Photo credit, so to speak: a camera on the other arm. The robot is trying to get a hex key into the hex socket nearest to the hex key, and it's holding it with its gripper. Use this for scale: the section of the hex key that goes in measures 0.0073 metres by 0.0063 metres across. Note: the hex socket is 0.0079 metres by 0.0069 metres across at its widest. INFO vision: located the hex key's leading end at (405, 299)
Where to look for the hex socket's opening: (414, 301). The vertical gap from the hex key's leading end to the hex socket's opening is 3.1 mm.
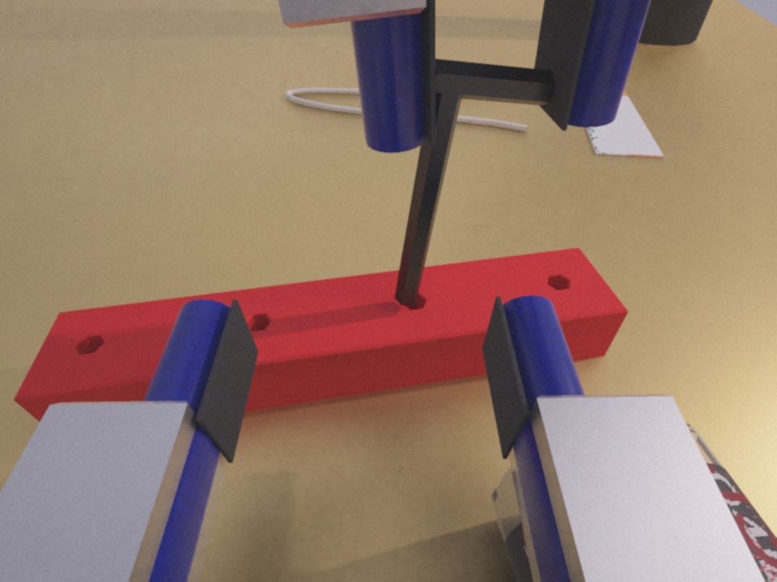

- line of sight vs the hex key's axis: 47°
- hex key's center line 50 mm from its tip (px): (436, 143)

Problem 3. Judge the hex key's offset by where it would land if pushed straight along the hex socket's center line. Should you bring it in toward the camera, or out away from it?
Out away from it

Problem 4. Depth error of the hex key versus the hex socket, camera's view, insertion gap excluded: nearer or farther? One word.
nearer
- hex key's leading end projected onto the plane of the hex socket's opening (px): (405, 306)

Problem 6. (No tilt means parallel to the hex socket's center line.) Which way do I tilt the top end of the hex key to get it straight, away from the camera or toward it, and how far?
Toward the camera, 2 degrees
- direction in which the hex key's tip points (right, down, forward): [-0.12, 0.73, 0.67]

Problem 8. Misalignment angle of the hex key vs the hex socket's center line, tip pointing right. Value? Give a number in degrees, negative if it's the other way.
-8

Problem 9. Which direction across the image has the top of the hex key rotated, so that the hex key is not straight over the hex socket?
Right
